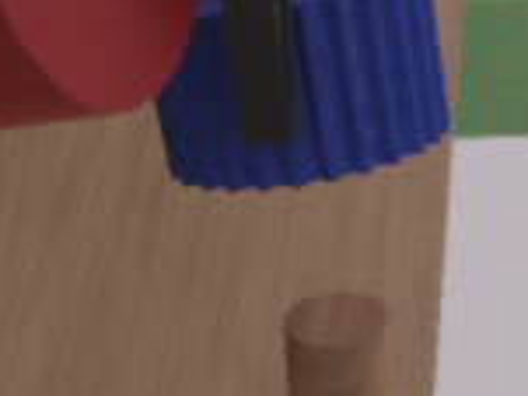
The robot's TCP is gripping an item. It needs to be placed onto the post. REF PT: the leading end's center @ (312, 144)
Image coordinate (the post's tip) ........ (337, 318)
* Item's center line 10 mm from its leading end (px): (297, 61)
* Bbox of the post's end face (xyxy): [283, 291, 390, 347]
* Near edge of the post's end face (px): (339, 347)
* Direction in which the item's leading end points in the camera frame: [0.12, 0.95, 0.29]
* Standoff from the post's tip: 22.5 mm
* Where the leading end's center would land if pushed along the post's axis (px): (321, 311)
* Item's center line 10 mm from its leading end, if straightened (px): (307, 63)

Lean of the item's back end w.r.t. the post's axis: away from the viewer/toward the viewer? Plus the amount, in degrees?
Away, 8°

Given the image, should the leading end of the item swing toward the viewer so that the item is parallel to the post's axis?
No

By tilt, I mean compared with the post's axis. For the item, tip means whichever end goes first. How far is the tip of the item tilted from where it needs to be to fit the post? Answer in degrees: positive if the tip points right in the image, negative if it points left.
+7°

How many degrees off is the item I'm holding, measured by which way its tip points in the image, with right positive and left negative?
7°

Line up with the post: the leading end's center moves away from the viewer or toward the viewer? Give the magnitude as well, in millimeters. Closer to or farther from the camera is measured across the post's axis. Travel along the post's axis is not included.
Toward, 1.8 mm

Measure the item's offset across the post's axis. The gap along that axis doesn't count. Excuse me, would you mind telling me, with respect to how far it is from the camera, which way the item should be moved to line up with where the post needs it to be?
Nearer the camera
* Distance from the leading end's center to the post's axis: 2.6 mm
